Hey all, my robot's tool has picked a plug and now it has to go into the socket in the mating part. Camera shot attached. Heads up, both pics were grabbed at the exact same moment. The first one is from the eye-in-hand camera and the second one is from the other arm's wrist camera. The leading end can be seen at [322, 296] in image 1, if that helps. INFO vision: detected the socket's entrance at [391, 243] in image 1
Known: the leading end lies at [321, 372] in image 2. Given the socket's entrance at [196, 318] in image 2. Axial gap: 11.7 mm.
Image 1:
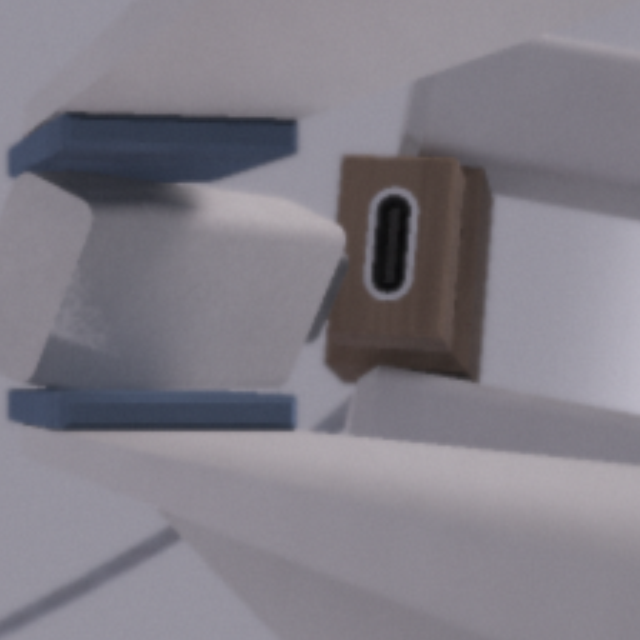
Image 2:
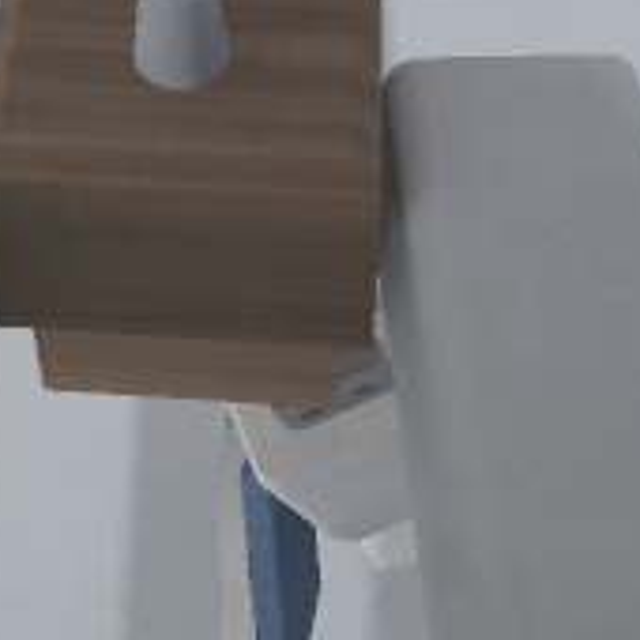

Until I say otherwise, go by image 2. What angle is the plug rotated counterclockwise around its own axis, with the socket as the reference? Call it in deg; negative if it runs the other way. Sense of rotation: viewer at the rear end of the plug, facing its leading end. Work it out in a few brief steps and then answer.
Across its leading end, its midline runs from [260, 399] to [382, 345]
Matched to the socket, that would run from [255, 372] to [388, 372]
So it's rolled about 23° clockwise
Answer: -23
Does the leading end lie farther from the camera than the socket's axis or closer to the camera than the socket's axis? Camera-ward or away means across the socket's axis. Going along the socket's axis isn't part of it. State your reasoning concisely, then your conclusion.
Image 2: leading end at [321, 372], socket at [196, 318]
Image 1: leading end at [322, 296], socket at [391, 243]
Let g be the gap along the axis, d the offset away from image 2's camera, and s the offset to the right in image 2
s ≈ 7.2 mm
In image 2 it looks 3.5 mm out along the axis: 0.5 g - 0.86 d + 0.06 s = 3.5
In image 1 it looks -1.0 mm out along the axis: 0.24 g + 0.58 d - 0.78 s = -1.0
Solving: g = 11.6 mm, d = 3.2 mm
Answer: Farther
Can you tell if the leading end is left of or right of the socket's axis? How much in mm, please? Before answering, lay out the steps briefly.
Leading end at [321, 372], socket at [196, 318]
Gap along the axis ≈ 11.7 mm
Pushed straight in, it lands at [324, 268]
Its miss has a component of 128.4 px right
Scale that way ≈ 17.82 px/mm
Offset = 128.4 / 17.82 = 7.2 mm
Answer: Right, 7.2 mm
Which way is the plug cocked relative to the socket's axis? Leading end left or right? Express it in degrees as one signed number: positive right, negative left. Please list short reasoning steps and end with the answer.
Leading end at [321, 372]
30 mm back along its center line: [383, 448]
If it were straight, that would be at [314, 582]
The difference has a component of 73.9 px right
At about 13.73 px/mm, that's 73.9 / 13.73 = 5.4 mm
Its rear end leans asin(5.4 / 30) = 10° that way, so its leading end points left
Answer: -10
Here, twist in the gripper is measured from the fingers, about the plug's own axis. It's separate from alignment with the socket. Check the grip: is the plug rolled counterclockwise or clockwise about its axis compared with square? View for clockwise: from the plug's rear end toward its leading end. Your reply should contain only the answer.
Clockwise
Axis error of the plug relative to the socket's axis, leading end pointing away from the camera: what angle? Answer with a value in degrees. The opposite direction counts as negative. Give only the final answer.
-18
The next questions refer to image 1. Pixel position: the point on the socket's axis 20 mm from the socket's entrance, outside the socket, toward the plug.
[360, 190]
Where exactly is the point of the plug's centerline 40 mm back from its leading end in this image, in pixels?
[37, 278]
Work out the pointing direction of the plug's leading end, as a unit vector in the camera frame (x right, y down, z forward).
[0.55, 0.00, 0.84]
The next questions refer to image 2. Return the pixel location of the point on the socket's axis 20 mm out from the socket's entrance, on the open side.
[206, 484]
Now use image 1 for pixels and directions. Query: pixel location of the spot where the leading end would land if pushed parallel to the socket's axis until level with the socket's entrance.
[343, 321]
